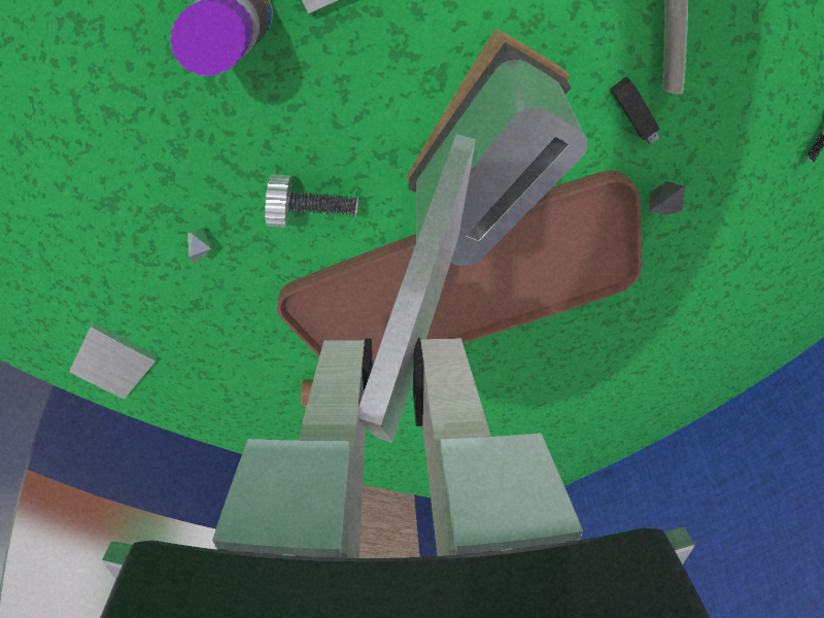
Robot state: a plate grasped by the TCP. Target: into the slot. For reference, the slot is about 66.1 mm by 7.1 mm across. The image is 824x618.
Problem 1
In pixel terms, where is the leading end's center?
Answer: (457, 191)
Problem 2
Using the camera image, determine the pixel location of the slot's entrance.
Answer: (513, 193)
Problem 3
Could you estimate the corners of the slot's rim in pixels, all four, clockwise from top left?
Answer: (555, 137), (569, 144), (478, 240), (466, 236)
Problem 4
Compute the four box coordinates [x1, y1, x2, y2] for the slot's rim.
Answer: [466, 137, 569, 240]
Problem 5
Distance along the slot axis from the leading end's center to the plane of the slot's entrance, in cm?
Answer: 0.79 cm
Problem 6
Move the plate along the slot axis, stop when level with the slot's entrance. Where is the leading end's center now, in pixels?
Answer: (456, 179)
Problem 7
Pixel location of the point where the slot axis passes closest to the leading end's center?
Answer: (516, 206)
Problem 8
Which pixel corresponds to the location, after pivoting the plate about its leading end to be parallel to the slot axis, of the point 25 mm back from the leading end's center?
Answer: (462, 238)
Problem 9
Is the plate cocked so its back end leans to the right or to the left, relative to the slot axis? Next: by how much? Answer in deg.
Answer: 20 degrees left
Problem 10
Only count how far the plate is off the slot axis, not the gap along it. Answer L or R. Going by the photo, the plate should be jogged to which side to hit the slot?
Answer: R
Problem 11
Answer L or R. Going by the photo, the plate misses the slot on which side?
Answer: L
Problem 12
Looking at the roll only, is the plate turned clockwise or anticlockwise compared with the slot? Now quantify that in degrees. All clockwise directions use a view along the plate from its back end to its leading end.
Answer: 25 degrees anticlockwise
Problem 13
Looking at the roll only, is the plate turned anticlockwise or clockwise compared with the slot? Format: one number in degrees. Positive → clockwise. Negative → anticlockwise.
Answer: -25
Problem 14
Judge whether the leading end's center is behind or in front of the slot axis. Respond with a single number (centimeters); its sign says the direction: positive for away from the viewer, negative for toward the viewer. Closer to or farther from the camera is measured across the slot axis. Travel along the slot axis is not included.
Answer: -1.28
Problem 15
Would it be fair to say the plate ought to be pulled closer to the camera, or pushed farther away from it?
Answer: pushed
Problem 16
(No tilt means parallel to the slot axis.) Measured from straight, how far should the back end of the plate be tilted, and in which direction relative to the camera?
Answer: 8°, toward the camera
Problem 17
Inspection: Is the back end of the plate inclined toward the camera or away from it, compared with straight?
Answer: The back end is inclined 8° away from the camera.
